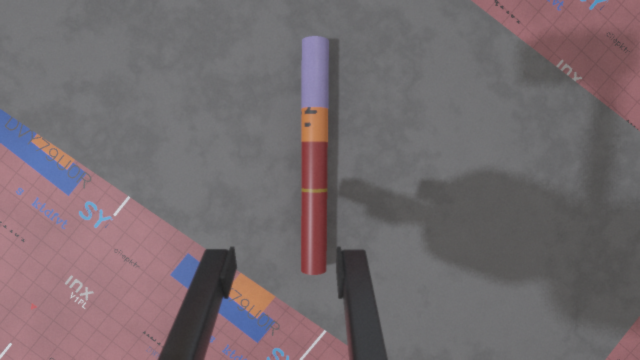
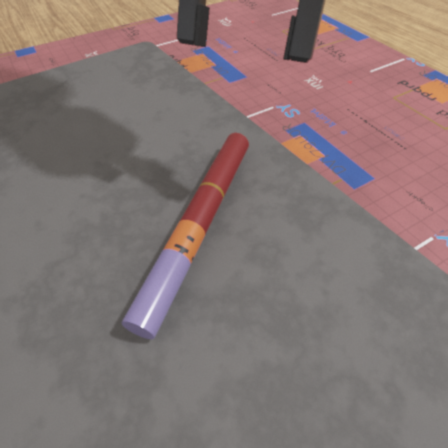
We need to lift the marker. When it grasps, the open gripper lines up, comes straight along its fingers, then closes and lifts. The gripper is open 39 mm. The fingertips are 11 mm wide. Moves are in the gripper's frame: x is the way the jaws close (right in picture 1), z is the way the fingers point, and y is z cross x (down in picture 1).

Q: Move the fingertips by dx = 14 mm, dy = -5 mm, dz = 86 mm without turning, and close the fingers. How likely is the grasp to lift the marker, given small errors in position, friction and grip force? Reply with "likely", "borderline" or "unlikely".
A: likely

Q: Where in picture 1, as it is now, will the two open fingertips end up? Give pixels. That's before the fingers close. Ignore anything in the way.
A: [286, 153] and [350, 154]
